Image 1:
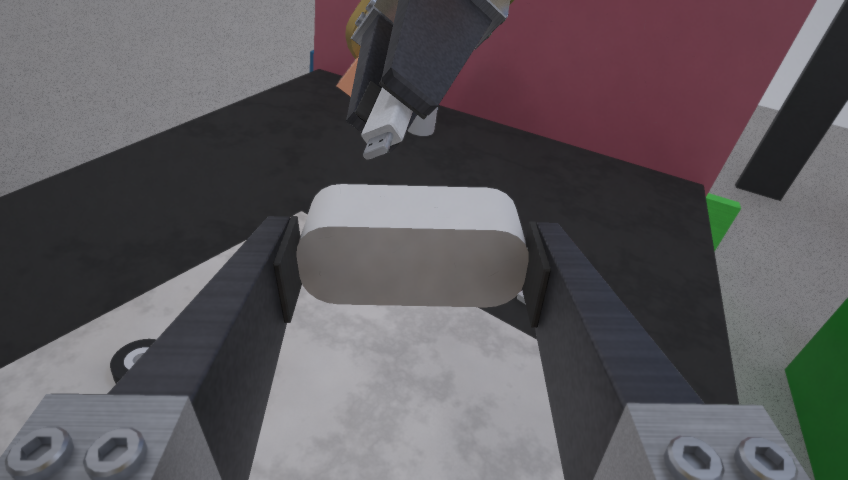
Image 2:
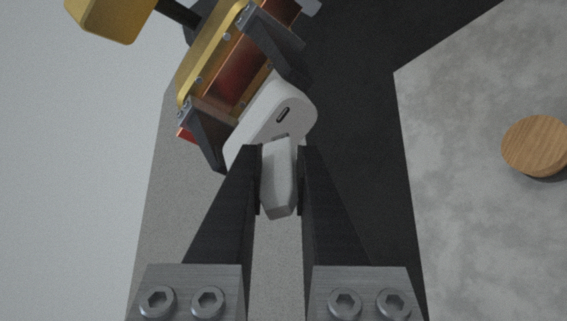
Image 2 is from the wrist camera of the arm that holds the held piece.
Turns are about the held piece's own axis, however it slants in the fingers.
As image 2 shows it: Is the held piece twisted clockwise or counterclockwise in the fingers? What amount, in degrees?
22 degrees counterclockwise
